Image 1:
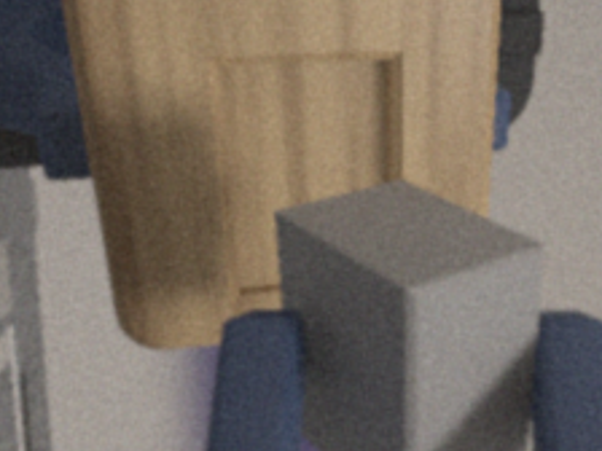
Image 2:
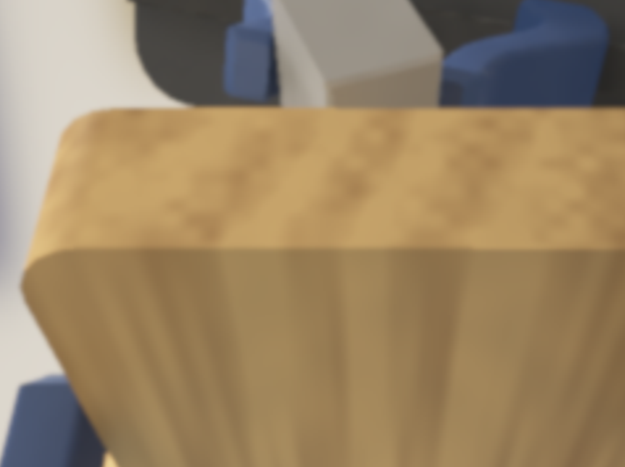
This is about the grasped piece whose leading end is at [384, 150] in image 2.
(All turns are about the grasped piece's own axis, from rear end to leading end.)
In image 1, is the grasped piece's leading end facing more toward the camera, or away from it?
away
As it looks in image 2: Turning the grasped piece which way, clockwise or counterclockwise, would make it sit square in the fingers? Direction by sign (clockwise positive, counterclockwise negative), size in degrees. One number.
0
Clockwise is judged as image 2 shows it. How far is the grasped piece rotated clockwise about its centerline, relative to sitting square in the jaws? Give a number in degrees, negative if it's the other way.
0
